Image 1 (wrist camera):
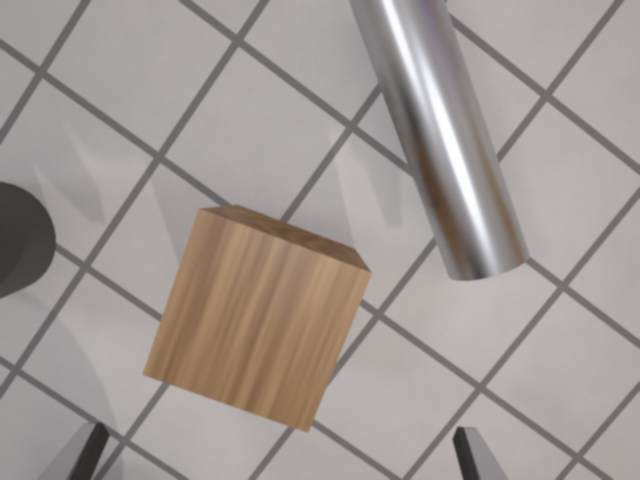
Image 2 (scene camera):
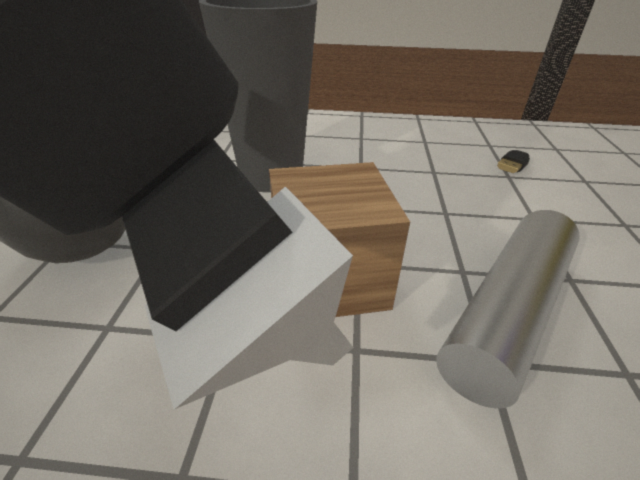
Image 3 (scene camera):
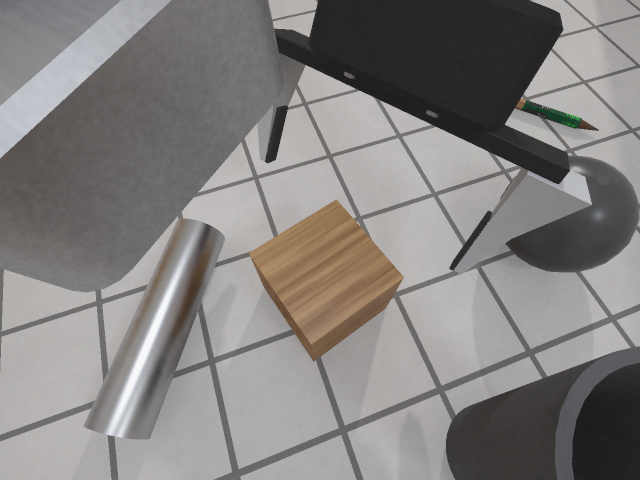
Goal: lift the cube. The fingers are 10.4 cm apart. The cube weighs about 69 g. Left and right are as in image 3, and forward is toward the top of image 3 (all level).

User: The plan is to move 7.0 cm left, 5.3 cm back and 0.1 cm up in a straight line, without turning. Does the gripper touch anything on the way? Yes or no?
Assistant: No
